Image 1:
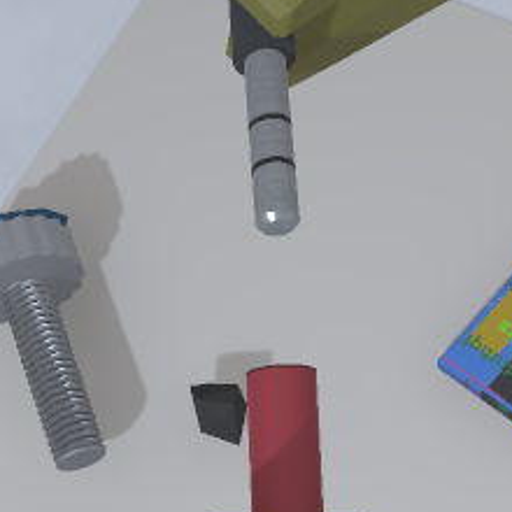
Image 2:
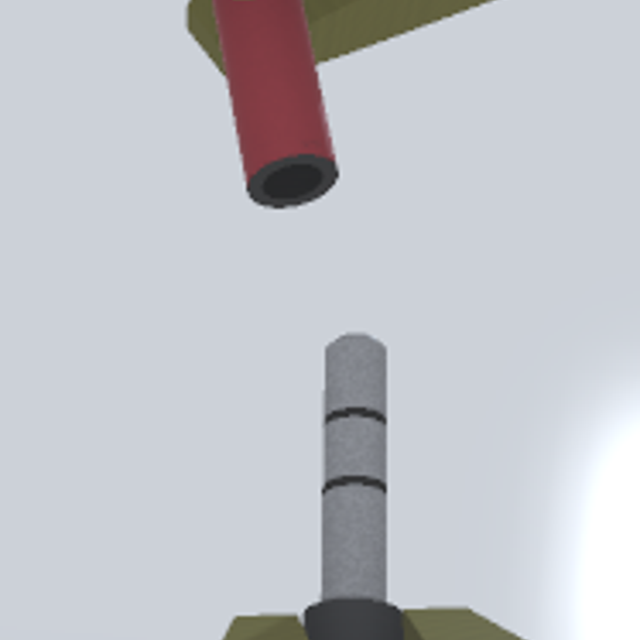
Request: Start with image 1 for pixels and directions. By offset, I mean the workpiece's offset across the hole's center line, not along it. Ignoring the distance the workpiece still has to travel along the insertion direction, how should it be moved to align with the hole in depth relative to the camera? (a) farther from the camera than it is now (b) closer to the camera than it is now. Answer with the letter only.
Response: a
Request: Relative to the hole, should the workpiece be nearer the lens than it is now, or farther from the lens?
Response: Farther
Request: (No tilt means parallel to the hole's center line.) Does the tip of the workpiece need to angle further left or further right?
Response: Further left
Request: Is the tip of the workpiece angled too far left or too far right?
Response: Too far right
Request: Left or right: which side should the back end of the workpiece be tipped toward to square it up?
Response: Right
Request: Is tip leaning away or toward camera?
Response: toward
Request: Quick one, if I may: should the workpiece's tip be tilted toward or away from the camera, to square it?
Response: Away
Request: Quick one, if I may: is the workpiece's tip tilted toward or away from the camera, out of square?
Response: Toward
